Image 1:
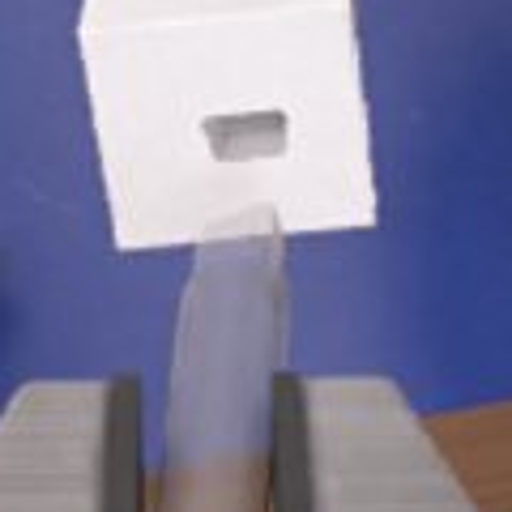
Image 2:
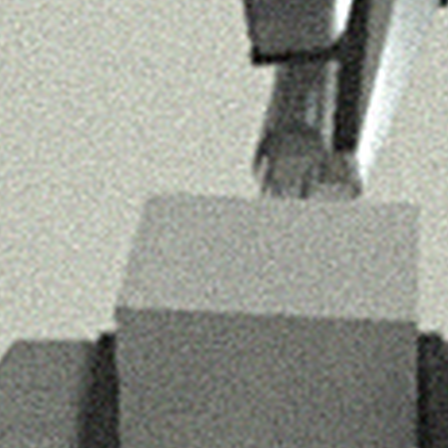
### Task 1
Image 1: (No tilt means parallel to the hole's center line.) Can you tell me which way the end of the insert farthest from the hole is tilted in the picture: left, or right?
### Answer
Left
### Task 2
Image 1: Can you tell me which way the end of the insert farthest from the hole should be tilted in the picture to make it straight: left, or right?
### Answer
Right
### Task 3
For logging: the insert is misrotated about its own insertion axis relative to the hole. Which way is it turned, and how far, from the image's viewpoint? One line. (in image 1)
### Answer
counterclockwise 18.4 degrees
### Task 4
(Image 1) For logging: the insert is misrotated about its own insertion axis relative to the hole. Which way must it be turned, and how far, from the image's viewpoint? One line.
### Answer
clockwise 18.4 degrees
